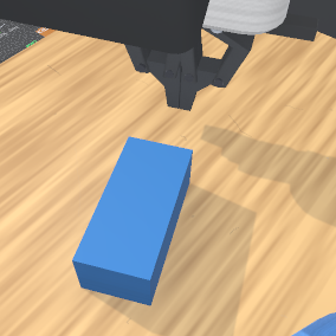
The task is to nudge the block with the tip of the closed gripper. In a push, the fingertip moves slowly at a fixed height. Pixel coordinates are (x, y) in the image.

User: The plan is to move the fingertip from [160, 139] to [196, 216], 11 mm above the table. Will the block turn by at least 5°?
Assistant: Yes.
